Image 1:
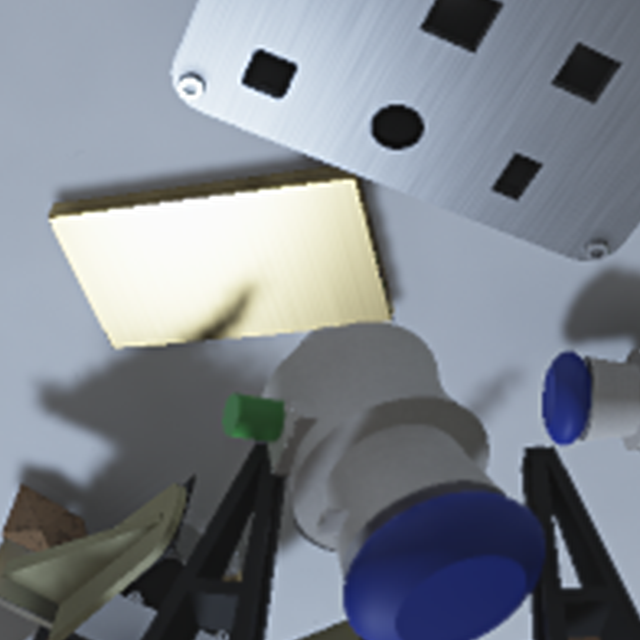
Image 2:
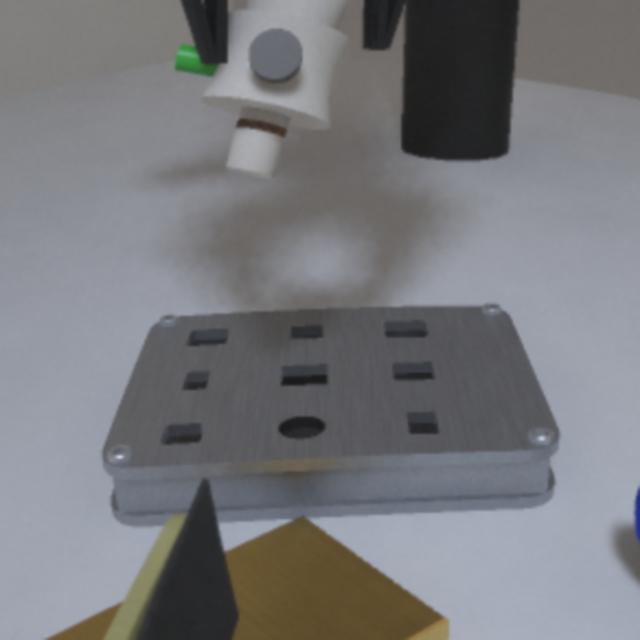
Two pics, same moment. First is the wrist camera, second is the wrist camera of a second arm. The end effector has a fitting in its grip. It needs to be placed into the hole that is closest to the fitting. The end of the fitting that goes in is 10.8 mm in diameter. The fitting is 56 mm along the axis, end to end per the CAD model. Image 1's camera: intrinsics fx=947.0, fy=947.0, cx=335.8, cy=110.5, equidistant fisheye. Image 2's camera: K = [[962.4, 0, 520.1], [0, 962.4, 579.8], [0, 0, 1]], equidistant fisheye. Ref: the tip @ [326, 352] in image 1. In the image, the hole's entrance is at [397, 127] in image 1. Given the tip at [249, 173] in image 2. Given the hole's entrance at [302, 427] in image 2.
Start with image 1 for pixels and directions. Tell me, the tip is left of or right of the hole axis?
left
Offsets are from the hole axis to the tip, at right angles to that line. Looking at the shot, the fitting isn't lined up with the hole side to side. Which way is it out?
Left
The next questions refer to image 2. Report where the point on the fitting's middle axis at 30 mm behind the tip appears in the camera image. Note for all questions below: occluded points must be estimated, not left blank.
[285, 40]
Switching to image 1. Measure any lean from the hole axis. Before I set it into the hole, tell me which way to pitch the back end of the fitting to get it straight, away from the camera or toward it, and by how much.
Away from the camera by 13.0°
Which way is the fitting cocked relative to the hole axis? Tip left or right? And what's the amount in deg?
left, 20.4 degrees
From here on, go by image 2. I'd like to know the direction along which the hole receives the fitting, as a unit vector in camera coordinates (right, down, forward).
[-0.07, 0.79, 0.61]
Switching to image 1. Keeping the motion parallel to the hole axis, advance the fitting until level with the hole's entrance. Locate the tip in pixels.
[349, 130]
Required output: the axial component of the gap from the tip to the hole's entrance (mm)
65.4 mm
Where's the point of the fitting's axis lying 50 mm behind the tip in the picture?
[442, 570]
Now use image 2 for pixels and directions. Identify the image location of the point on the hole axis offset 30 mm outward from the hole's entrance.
[296, 314]
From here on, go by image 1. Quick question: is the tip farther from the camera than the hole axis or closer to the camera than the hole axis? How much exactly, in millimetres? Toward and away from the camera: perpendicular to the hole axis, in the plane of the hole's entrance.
farther, 1.5 mm
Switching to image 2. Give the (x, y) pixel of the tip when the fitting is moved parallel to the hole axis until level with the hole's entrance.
[265, 439]
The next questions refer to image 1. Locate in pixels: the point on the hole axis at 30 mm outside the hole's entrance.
[394, 214]
